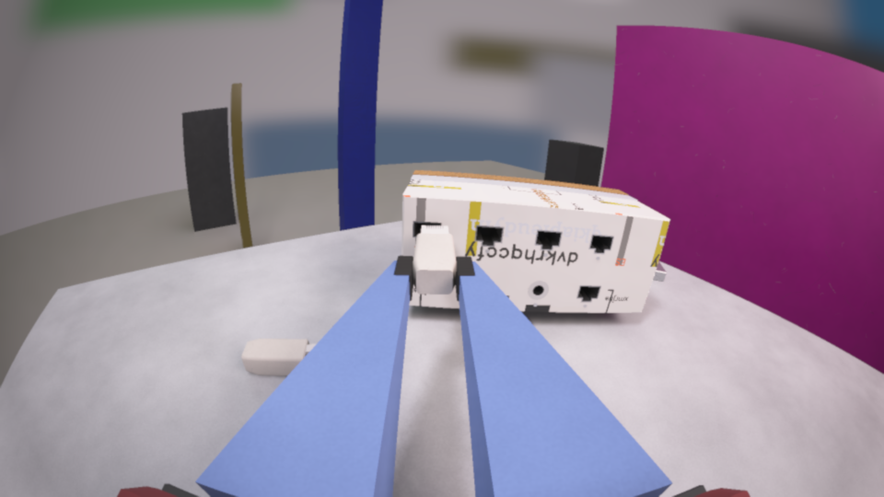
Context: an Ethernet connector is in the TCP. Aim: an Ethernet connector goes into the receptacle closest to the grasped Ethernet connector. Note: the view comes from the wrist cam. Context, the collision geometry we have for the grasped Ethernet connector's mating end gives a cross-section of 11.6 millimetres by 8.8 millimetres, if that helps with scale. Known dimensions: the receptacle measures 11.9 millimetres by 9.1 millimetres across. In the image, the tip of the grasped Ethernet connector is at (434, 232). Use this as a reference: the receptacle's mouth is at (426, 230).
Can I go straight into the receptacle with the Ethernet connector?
No. Swing the Ethernet connector's back end 2 degrees left, pivoting on its tip. Turn it 2 degrees clockwise, as seen from its back end. Shift the Ethernet connector 3.8 mm left and 1.0 mm away from the camera. Then guide it straight in.
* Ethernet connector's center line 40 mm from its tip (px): (434, 275)
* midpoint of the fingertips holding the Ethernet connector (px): (434, 268)
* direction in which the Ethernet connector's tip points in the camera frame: [-0.02, -0.41, 0.91]
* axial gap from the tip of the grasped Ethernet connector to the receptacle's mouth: 4.2 mm
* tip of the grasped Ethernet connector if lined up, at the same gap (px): (426, 233)
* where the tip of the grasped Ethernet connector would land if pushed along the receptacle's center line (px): (435, 229)
